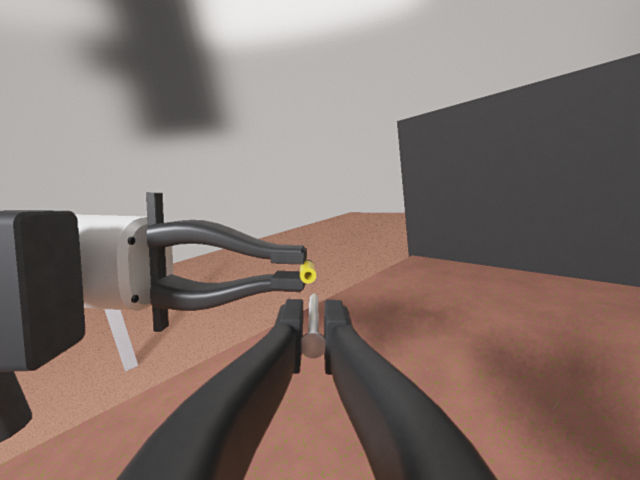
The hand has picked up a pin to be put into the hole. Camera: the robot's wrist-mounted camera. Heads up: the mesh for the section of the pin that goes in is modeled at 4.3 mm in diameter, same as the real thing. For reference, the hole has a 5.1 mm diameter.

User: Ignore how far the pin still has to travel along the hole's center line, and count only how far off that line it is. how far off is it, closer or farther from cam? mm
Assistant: farther, 7.5 mm
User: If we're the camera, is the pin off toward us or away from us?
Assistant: away from us
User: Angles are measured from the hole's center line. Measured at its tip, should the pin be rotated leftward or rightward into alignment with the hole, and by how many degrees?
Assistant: Leftward, 4°
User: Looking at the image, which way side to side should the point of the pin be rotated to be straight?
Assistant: Left
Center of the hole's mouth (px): (308, 275)
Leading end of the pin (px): (314, 293)
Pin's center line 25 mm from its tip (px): (313, 312)
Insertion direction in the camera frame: [-0.06, -0.13, 0.99]
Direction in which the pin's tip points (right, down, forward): [0.00, -0.14, 0.99]
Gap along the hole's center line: 10.1 mm
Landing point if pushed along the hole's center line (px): (313, 288)
